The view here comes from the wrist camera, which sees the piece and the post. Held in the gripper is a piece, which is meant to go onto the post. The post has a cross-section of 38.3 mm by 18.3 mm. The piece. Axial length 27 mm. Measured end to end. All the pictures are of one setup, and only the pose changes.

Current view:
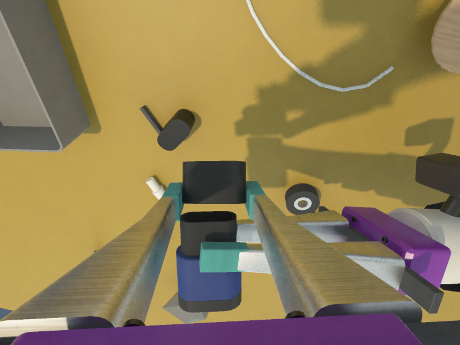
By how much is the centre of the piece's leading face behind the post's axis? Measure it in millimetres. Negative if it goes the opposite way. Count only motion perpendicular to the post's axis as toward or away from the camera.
-0.7

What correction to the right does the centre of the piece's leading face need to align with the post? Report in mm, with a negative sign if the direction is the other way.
-4.2

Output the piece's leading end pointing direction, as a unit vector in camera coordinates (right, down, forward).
[0.00, 1.00, -0.05]

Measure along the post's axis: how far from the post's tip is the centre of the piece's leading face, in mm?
9.9 mm

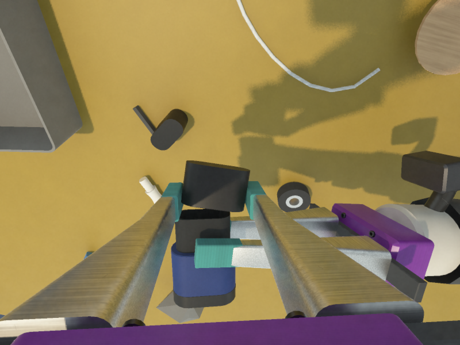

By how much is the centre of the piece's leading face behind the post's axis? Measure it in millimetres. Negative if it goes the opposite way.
-4.6

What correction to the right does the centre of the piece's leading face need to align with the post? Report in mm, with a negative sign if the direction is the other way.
-6.9

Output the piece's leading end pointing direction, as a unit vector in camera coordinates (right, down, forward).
[-0.15, 0.98, 0.12]

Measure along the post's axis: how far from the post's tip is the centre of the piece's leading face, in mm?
7.9 mm

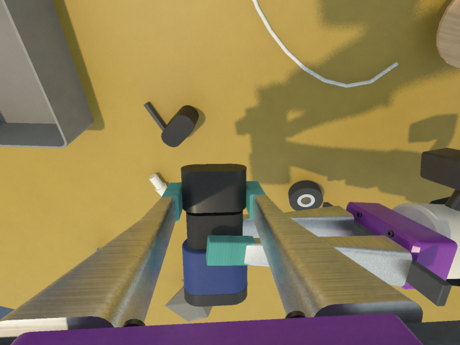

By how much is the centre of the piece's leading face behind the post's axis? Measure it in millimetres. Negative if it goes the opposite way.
0.0

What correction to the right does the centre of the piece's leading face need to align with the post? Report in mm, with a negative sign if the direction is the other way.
0.0

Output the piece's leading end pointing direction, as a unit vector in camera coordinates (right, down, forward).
[0.00, 0.97, 0.24]

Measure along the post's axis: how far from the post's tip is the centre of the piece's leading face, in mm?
2.8 mm

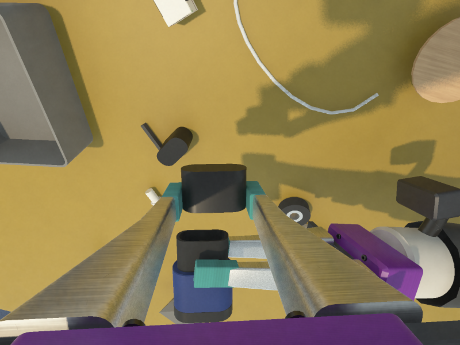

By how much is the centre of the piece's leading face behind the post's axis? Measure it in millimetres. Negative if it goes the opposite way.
-11.3

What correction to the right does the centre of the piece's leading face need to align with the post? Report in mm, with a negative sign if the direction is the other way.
-8.5

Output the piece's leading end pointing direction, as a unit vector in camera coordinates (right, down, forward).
[0.00, 0.97, 0.24]

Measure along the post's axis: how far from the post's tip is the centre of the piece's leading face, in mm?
26.9 mm

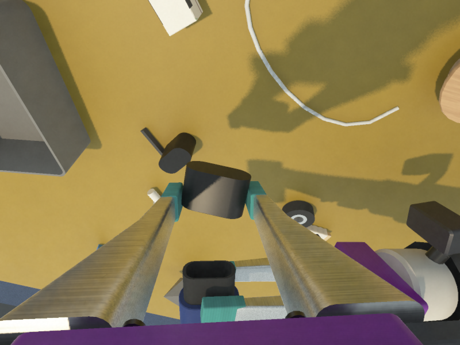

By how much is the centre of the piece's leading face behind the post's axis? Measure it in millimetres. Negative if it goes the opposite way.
5.4

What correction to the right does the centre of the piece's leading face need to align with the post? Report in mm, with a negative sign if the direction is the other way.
-2.0

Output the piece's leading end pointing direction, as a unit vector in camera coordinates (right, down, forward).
[-0.19, 0.93, 0.31]

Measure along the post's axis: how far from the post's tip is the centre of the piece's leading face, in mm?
48.4 mm
